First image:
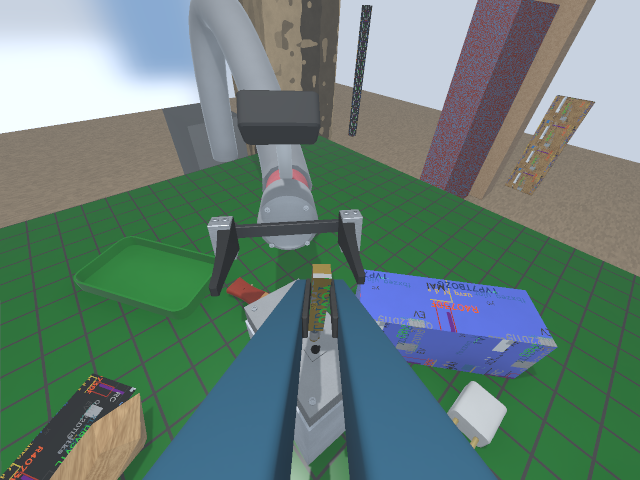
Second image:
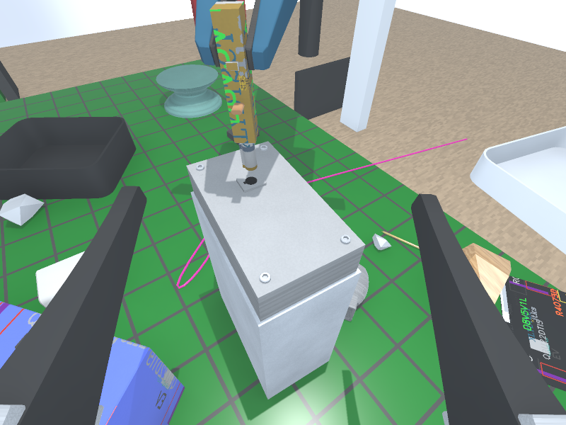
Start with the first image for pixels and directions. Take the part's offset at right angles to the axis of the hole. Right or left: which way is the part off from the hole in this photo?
It's off to the left.
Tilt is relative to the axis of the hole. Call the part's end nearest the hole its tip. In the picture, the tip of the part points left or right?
left
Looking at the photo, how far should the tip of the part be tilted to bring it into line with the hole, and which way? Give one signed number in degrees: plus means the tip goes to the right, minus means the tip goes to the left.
2.5°
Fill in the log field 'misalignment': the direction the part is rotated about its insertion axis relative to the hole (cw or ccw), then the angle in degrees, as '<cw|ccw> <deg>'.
cw 33.7
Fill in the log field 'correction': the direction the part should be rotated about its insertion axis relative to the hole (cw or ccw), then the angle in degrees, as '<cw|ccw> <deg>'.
ccw 33.7
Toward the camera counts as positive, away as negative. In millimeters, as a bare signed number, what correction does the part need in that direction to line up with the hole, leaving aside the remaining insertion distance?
2.4
